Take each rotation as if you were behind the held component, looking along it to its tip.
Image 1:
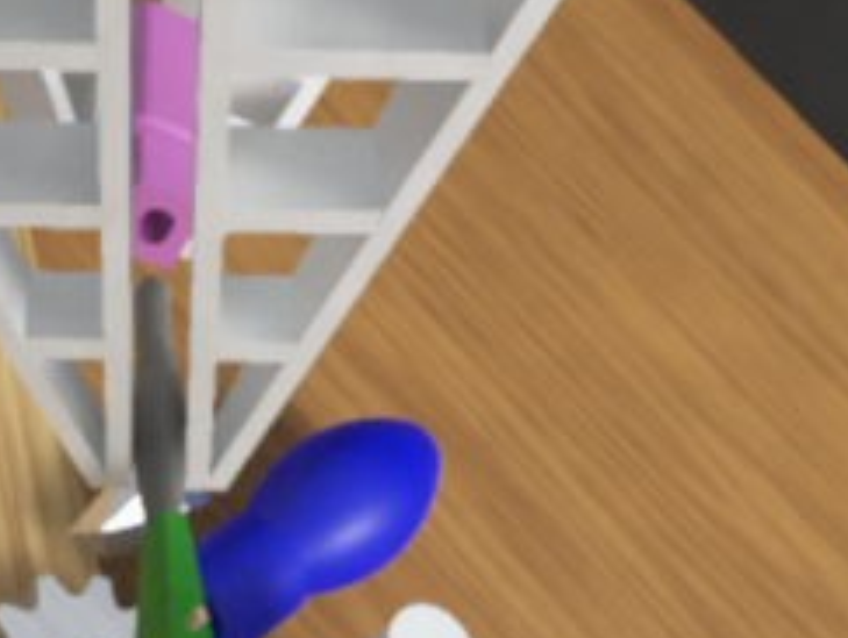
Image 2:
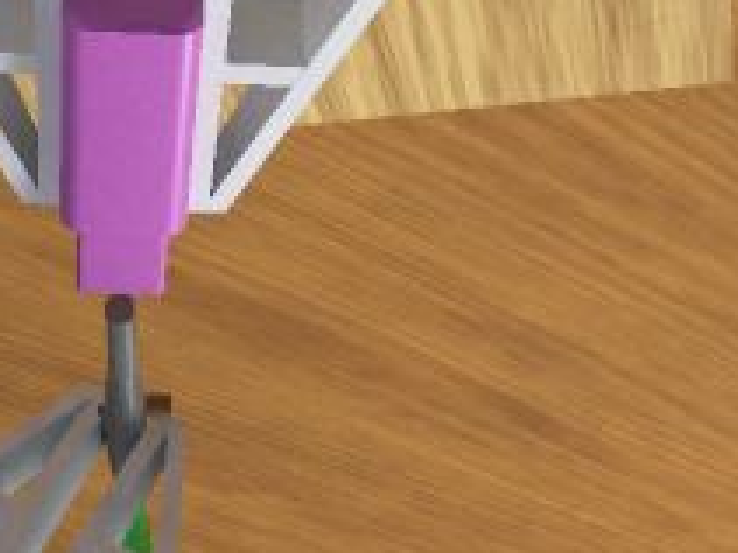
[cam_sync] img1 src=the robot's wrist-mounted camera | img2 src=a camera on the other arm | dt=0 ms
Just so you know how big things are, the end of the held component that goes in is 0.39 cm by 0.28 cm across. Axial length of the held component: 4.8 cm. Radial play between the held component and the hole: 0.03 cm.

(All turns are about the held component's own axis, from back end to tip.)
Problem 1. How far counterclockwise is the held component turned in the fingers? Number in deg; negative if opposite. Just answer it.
-27.9
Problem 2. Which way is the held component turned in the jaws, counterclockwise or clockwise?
clockwise
